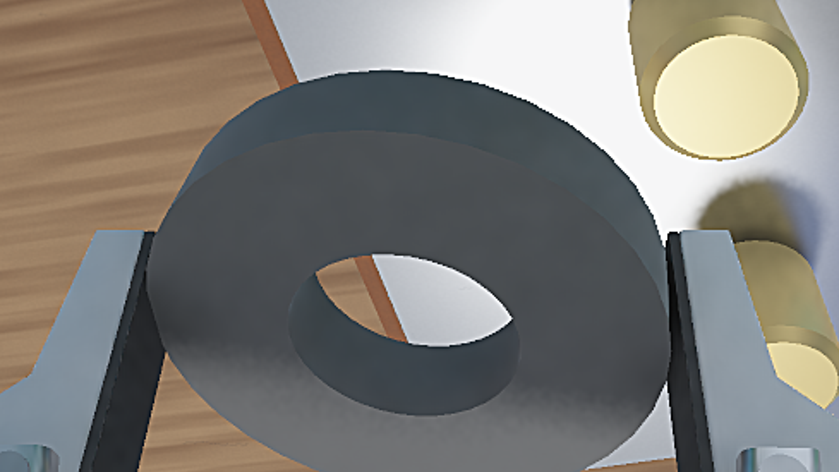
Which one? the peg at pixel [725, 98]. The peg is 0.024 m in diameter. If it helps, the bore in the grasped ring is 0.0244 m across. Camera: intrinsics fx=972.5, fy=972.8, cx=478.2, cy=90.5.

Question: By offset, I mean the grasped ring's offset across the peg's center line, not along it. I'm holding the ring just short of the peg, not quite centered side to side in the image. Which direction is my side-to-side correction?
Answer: Rightward.
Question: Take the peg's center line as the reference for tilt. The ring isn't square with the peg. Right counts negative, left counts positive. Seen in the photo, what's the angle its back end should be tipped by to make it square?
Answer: -4°
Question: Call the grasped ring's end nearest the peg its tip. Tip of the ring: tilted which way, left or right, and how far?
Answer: 4° to the right
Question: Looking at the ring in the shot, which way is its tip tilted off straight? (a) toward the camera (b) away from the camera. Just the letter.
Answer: a
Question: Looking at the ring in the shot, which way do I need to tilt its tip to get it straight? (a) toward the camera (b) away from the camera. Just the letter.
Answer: b
